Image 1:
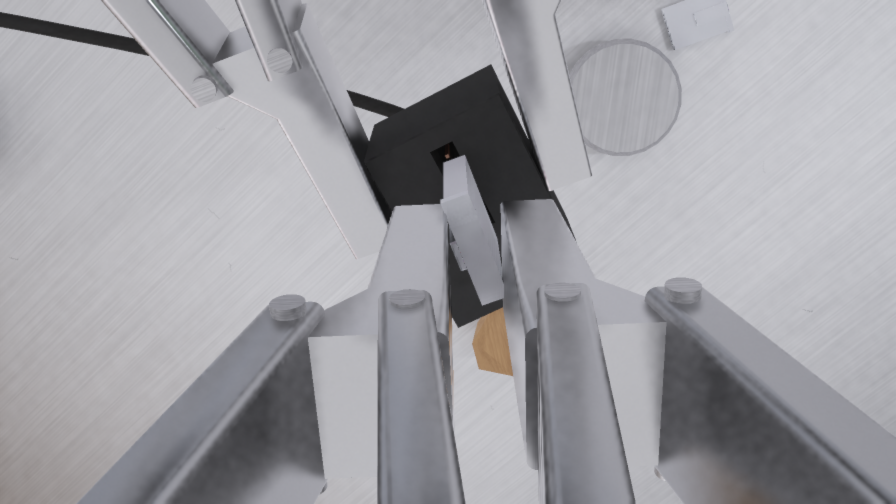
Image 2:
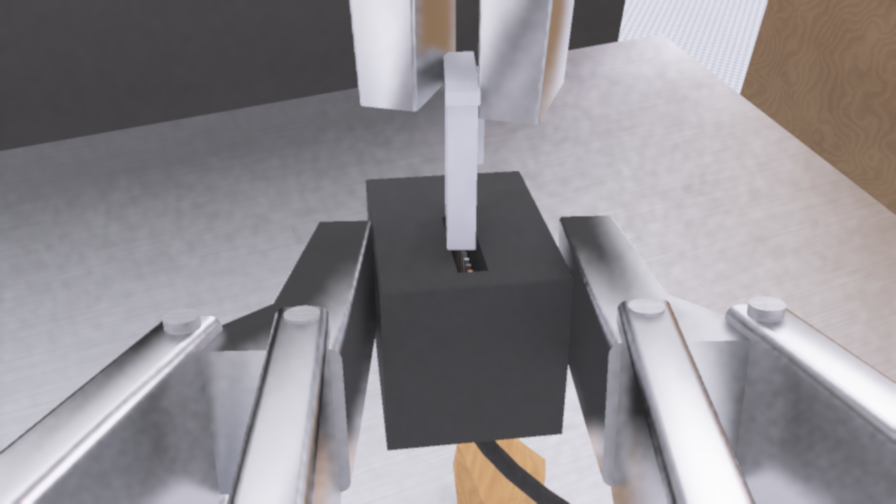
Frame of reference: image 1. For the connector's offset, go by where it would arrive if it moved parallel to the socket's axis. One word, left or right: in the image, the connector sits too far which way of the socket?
right
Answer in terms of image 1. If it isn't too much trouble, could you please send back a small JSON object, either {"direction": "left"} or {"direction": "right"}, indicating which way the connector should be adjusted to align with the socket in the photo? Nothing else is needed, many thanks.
{"direction": "left"}
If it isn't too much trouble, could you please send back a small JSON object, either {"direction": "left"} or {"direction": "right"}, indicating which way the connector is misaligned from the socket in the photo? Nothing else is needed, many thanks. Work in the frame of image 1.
{"direction": "right"}
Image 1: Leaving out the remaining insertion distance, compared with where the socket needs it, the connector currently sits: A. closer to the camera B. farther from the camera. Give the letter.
B
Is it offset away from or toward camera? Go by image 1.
Away
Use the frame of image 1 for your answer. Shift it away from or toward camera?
Toward
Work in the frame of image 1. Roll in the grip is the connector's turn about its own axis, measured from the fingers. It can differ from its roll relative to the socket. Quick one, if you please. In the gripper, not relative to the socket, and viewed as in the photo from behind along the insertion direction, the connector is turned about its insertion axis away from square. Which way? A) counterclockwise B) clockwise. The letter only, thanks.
A
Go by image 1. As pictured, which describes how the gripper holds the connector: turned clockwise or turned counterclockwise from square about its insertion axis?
It's held turned counterclockwise from square.
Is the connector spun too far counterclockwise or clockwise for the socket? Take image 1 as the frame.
Clockwise
